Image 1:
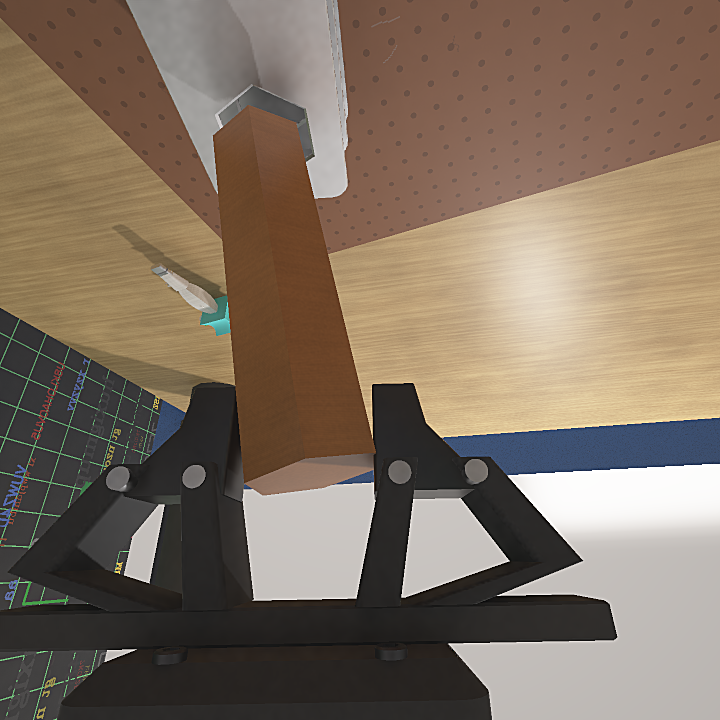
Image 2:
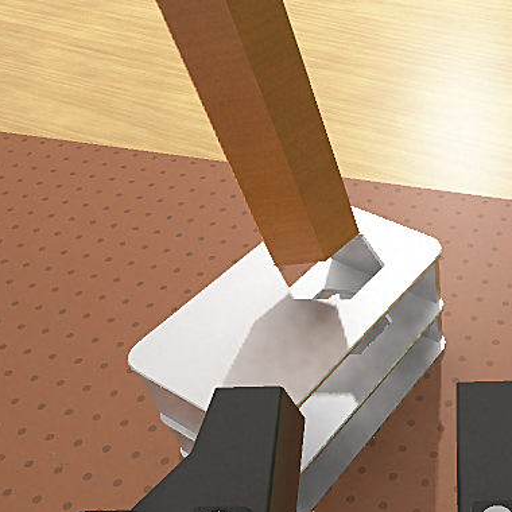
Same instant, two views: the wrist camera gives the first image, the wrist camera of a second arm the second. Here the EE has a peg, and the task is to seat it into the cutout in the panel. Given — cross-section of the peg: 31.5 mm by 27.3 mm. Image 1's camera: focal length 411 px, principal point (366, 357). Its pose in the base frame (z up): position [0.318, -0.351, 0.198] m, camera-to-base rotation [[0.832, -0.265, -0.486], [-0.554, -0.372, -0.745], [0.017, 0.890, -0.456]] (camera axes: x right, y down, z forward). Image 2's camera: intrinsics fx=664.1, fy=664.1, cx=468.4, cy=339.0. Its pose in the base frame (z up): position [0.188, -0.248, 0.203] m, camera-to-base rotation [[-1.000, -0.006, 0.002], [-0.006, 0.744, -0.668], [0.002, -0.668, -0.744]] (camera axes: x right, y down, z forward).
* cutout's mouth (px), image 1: (267, 136)
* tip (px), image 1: (260, 150)
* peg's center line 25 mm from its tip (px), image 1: (269, 201)
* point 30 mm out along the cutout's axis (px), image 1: (259, 193)
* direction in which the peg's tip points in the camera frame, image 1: [-0.22, -0.87, 0.45]
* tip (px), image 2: (311, 238)
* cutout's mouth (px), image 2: (329, 265)
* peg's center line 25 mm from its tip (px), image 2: (283, 165)
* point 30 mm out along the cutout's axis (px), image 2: (313, 189)
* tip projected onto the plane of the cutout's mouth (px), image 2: (319, 273)
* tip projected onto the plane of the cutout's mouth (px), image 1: (264, 124)
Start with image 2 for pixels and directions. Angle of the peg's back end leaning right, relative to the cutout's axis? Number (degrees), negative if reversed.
-8
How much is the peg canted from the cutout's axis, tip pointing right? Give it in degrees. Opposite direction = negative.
8
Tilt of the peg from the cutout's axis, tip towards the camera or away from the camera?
towards
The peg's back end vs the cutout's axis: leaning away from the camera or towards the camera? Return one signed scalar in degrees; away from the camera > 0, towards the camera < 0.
9
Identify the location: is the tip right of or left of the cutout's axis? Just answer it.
left
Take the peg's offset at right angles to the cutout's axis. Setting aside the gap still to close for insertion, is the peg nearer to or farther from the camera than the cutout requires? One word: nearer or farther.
nearer
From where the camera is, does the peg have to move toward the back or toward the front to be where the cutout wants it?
back
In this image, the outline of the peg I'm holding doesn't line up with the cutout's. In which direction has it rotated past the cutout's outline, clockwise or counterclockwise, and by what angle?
Clockwise, 2°.
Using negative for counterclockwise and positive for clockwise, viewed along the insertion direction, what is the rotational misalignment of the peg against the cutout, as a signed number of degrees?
+2°
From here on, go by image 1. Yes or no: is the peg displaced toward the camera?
Yes
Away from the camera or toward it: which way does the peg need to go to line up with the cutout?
away
